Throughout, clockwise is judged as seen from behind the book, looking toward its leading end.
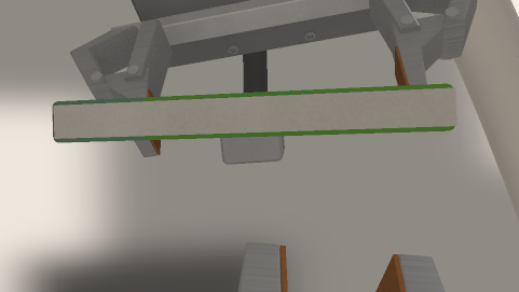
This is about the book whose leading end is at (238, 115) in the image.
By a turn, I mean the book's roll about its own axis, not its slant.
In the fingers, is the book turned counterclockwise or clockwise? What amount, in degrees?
7 degrees counterclockwise
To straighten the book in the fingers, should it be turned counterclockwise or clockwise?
clockwise
